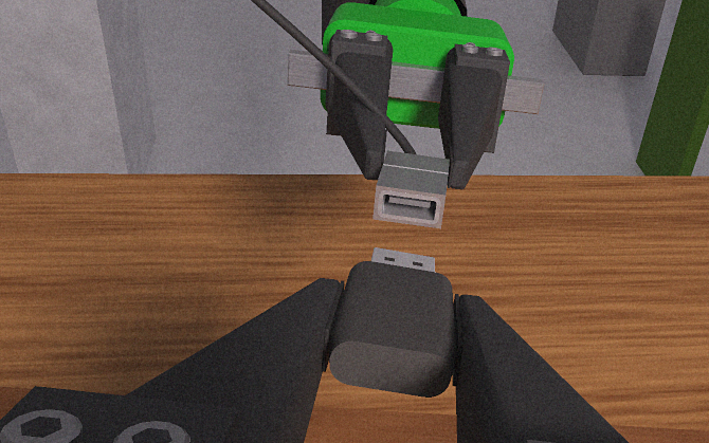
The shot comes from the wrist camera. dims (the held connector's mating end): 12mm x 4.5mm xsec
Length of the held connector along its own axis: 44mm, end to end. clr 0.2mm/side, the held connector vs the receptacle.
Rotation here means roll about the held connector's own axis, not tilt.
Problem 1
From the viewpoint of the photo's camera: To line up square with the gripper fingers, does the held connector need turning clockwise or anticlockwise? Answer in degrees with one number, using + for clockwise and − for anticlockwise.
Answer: -3

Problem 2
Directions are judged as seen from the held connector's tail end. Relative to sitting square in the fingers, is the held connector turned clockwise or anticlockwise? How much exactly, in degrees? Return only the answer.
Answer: Clockwise, 3°
